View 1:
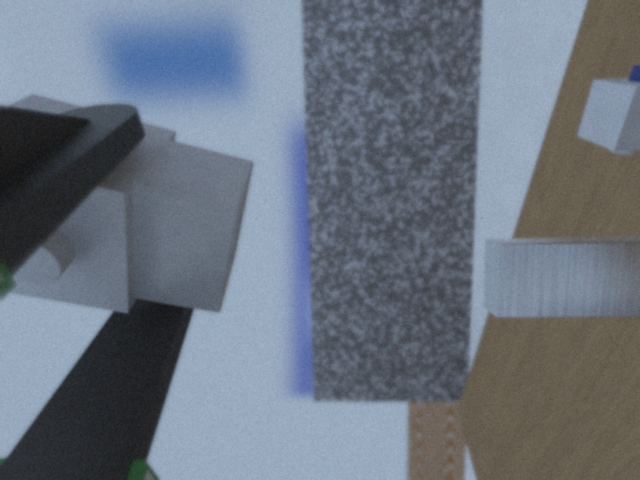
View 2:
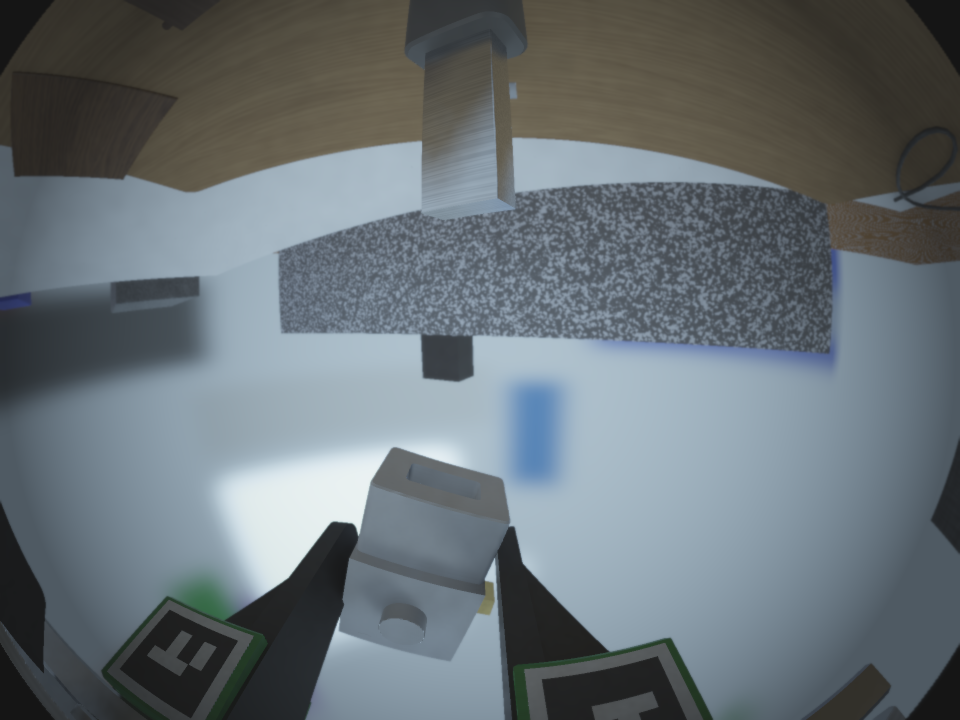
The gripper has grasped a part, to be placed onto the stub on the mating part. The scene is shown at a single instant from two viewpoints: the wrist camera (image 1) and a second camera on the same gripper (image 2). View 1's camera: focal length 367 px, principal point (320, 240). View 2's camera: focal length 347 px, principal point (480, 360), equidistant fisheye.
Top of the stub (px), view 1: (491, 277)
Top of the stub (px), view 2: (467, 210)
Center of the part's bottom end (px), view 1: (237, 237)
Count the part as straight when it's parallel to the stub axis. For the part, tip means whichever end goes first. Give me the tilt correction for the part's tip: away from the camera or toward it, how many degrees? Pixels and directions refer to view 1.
Toward the camera, 14°
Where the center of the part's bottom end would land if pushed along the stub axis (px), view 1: (487, 232)
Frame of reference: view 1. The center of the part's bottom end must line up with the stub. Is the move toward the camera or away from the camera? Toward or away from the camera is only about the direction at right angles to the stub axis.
Toward
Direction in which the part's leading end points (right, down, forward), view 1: [0.96, 0.22, 0.18]
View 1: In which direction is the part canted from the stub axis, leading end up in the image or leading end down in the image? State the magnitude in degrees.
Down, 13°
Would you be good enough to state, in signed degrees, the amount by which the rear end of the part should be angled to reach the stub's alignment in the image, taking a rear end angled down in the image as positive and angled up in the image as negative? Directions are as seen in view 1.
+13°
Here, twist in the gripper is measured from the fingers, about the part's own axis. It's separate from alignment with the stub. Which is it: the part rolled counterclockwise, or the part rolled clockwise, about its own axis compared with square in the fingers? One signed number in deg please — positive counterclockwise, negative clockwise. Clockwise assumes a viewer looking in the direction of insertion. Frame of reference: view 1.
0
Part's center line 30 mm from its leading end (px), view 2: (406, 599)
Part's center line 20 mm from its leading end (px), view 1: (108, 209)
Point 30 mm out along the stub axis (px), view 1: (300, 279)
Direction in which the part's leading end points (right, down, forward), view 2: [0.30, -0.95, -0.11]
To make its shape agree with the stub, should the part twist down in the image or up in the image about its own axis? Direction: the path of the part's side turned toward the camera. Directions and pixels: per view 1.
Up
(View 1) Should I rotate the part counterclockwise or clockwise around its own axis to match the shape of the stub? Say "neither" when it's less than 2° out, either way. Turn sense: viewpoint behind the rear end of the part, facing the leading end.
Counterclockwise
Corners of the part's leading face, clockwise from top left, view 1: (254, 158), (235, 255), (219, 316), (239, 209)
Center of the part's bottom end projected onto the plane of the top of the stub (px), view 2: (434, 220)
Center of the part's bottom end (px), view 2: (444, 481)
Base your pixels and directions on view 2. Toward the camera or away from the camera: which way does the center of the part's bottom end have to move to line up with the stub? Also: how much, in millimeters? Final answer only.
Toward, 5.4 mm
